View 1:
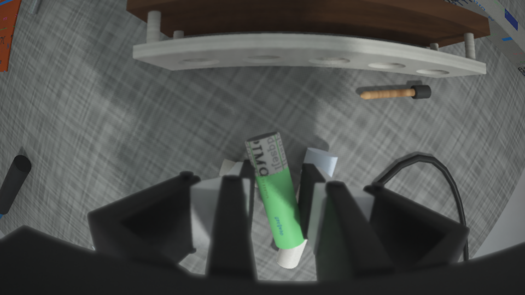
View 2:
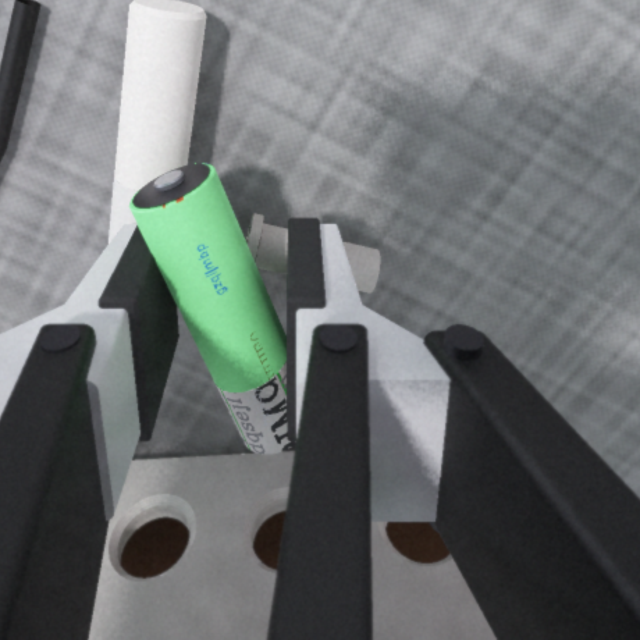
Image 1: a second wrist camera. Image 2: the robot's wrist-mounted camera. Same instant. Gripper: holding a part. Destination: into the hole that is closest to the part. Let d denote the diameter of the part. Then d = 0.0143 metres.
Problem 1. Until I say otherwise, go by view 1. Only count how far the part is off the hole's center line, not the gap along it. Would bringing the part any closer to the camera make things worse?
Yes
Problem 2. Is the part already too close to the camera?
Yes
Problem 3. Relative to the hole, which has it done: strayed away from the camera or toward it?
toward
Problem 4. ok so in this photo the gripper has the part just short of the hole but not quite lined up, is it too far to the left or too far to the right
too far to the left
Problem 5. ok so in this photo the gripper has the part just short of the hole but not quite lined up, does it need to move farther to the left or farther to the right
farther to the right
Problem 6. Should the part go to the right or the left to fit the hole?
It should go to the right.
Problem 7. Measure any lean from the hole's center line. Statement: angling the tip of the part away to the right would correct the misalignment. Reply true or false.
true
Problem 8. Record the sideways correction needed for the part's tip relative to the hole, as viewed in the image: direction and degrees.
Right, 15°
